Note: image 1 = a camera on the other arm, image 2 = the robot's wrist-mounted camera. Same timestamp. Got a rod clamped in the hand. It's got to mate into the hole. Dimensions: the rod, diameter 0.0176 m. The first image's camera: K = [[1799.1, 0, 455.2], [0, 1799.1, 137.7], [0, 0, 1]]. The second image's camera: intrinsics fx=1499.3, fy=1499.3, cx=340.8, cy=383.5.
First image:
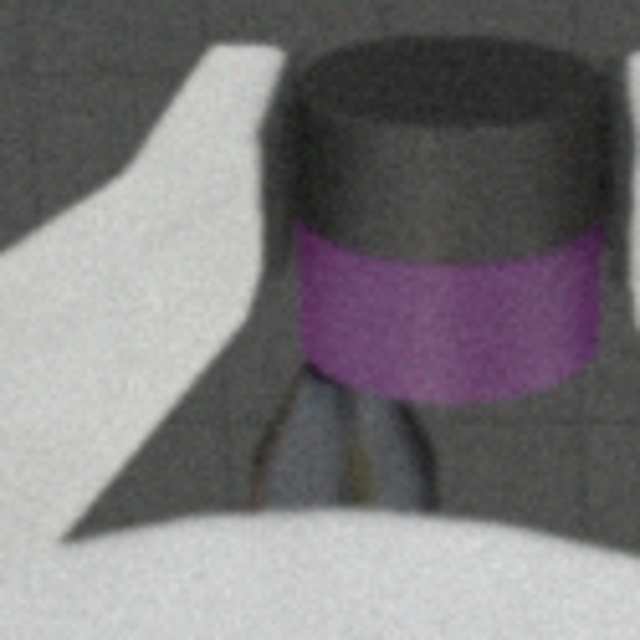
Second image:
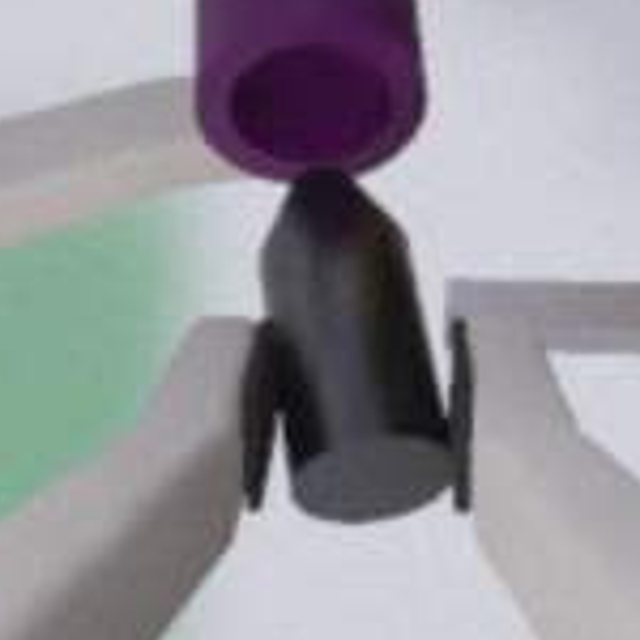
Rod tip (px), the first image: [345, 365]
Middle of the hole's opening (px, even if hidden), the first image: [449, 332]
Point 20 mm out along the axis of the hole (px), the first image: [447, 525]
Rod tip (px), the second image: [321, 187]
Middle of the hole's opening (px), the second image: [311, 106]
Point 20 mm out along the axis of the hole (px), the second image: [318, 240]
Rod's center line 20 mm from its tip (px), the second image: [345, 322]
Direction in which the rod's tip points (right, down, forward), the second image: [-0.14, -0.83, 0.55]
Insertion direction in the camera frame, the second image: [-0.05, -0.82, 0.57]
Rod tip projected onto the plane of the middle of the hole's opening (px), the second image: [319, 163]
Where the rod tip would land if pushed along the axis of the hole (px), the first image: [344, 327]
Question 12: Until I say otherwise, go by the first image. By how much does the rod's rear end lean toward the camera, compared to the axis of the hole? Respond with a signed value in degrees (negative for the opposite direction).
-5
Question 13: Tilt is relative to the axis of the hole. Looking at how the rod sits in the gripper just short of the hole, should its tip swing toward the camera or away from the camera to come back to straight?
Its tip should swing 5° away from the camera.
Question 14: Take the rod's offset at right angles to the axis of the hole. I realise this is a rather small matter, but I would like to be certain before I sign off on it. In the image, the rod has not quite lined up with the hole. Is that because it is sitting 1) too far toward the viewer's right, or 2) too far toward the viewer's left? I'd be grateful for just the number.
2
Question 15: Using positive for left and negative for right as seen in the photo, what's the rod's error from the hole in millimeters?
+9.5 mm
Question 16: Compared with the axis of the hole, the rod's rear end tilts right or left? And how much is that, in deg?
1 degree left
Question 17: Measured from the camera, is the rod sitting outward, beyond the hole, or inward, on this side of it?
Outward
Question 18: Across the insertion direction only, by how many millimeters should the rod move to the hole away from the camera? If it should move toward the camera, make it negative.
-1.2 mm
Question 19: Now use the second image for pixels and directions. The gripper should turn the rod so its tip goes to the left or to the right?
So the tip goes to the right.
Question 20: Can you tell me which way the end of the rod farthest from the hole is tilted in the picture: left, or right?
Right
